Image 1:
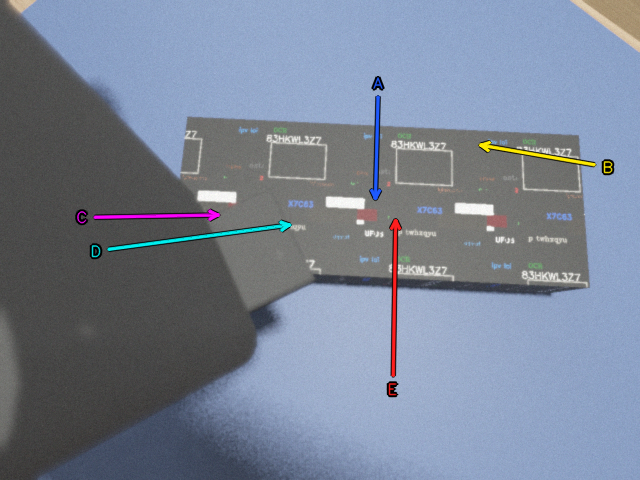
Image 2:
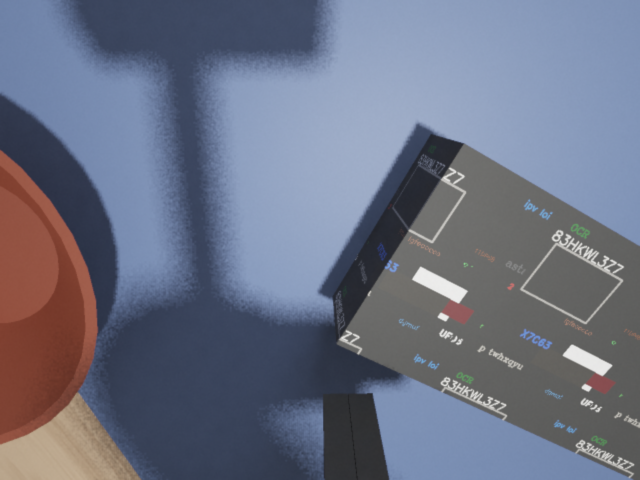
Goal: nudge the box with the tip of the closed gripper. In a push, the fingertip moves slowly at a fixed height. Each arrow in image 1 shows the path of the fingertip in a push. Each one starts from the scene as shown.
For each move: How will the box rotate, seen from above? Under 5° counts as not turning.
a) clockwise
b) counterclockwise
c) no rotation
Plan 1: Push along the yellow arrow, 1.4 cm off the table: b
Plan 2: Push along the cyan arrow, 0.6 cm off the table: c
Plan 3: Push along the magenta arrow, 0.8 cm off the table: c
